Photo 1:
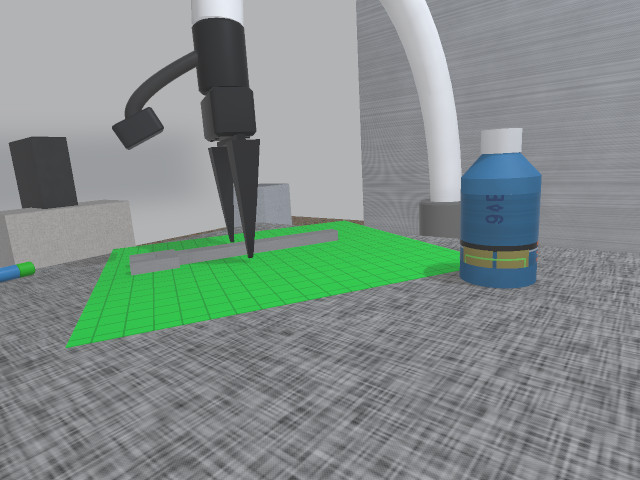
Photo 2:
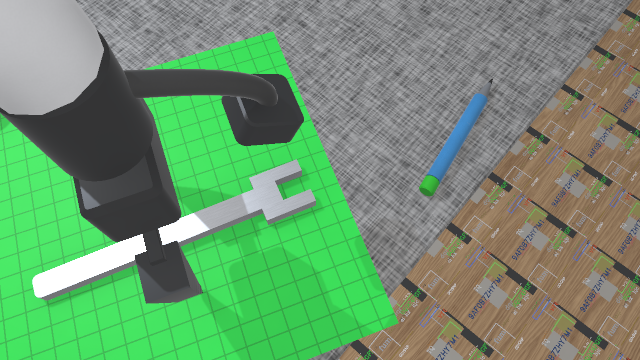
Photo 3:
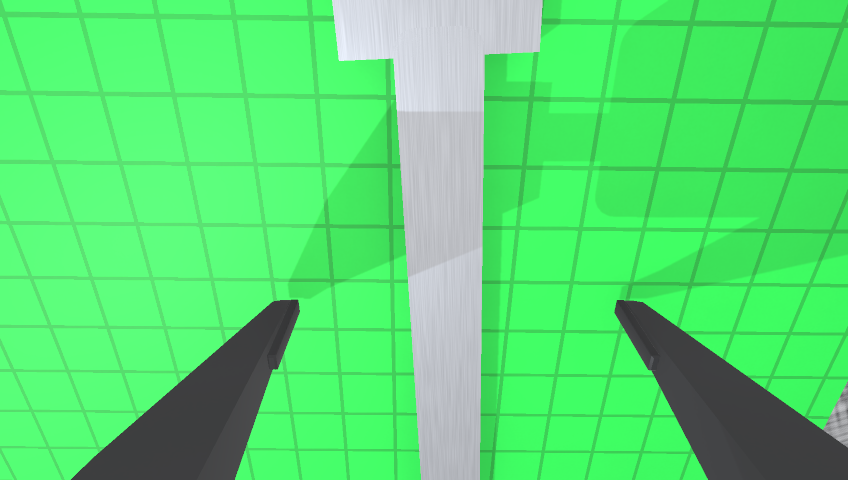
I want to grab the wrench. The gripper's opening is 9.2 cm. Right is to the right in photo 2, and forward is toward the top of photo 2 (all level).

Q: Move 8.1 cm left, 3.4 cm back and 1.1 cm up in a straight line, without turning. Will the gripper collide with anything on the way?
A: No.
